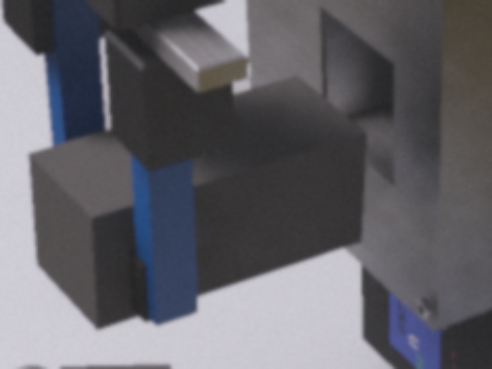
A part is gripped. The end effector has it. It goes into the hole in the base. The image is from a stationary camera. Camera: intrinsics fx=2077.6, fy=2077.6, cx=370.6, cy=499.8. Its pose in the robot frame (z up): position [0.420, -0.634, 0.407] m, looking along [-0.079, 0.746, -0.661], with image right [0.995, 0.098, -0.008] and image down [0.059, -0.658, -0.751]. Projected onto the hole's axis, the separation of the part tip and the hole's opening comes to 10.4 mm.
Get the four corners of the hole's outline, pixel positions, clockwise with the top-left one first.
[321, 10], [391, 65], [391, 181], [324, 123]

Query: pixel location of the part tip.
[329, 158]

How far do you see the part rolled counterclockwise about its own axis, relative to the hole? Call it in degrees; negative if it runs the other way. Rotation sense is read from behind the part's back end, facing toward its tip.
-1

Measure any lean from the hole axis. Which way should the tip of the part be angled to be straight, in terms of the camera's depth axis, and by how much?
Toward the camera, 3°

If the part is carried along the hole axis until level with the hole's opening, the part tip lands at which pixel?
[363, 147]

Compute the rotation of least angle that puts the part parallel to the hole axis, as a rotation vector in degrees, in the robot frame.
[2, -2, -2]

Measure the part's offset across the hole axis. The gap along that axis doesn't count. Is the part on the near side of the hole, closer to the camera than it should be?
No

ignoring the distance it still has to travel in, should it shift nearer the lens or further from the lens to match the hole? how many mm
nearer the lens, 5 mm

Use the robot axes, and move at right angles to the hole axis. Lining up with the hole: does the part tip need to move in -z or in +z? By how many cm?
+z, 1.4 cm

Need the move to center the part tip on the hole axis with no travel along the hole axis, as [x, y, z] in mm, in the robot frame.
[-1.9, 2.5, 13.8]

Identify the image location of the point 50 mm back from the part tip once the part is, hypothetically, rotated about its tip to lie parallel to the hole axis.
[158, 216]

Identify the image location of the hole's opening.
[356, 95]

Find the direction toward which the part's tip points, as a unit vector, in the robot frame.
[0.77, 0.63, -0.05]

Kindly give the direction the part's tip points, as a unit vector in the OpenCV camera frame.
[0.83, -0.34, 0.44]

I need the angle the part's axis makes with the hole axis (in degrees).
3°
